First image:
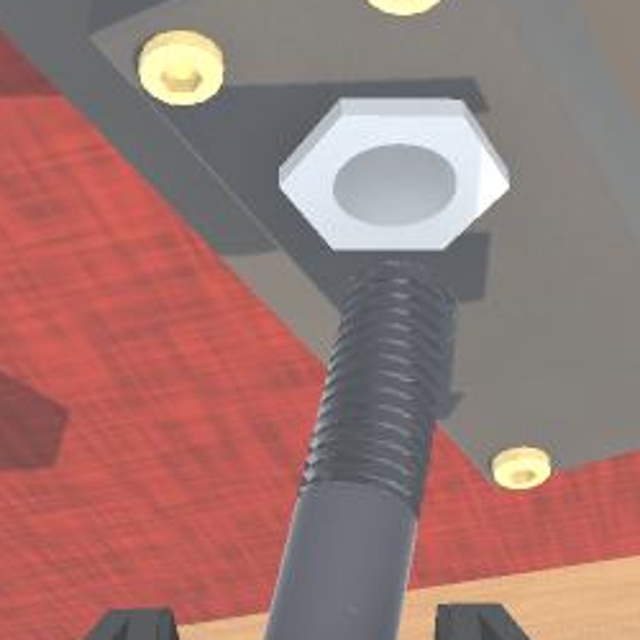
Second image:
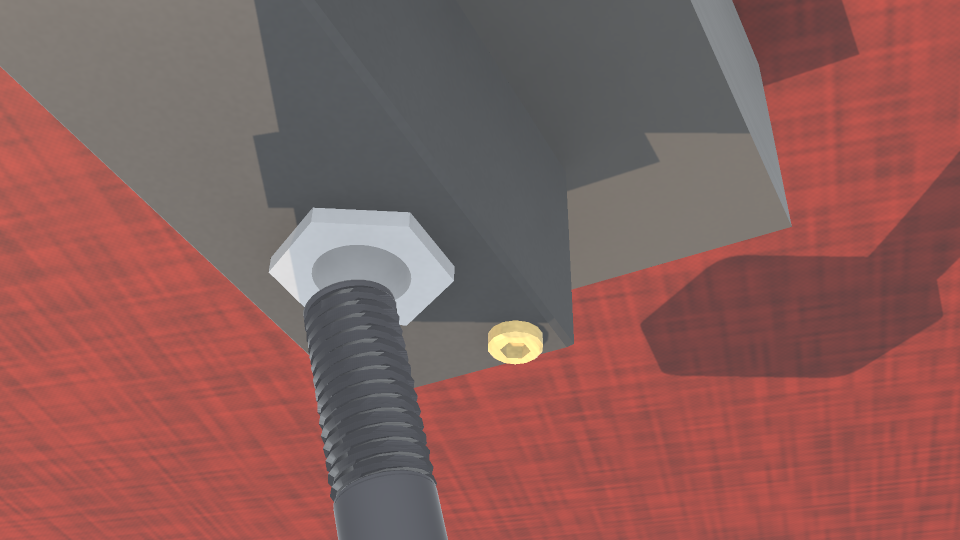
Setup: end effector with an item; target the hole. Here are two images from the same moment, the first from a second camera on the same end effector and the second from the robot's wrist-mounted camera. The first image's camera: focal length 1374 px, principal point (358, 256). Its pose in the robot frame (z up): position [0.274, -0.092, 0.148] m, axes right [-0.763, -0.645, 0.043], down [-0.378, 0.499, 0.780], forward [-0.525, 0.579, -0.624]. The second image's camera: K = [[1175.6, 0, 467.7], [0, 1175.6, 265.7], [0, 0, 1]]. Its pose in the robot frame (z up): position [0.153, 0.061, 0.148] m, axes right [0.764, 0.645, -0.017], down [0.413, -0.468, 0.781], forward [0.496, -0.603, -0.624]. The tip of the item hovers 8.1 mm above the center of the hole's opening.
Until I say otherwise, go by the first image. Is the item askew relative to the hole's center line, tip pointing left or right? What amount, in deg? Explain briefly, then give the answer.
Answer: Tip at (403, 294)
30 mm back along its center line: (337, 605)
If it were straight, that would be at (428, 613)
The difference has a component of 90.0 px left
At about 13.34 px/mm, that's 90.0 / 13.34 = 6.7 mm
Its back end leans asin(6.7 / 30) = 13° that way, so its tip points right
=> 13° right
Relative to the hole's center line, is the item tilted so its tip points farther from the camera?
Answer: Yes
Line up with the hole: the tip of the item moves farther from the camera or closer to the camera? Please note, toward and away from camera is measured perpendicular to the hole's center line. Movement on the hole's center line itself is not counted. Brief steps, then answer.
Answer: The first image: tip at (403, 294), hole at (395, 186)
The second image: tip at (349, 306), hole at (361, 276)
Let g be the gap along the axis, d the offset away from the first image's camera, and s the offset to the right in the first image
s ≈ -0.1 mm
In the first image it looks 9.6 mm out along the axis: 0.75 g + 0.66 d = 9.6
In the second image it looks 3.2 mm out along the axis: 0.79 g - 0.6 d + 0.12 s = 3.2
Solving: g = 8.1 mm, d = 5.3 mm
=> Closer
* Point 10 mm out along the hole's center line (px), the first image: (402, 275)
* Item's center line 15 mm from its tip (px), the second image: (372, 429)
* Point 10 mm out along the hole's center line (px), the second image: (354, 350)
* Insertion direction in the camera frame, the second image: [0.02, -0.78, 0.62]
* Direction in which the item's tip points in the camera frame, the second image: [-0.21, -0.77, 0.60]
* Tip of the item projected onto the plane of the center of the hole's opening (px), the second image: (355, 246)
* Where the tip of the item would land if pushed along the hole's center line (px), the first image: (397, 224)
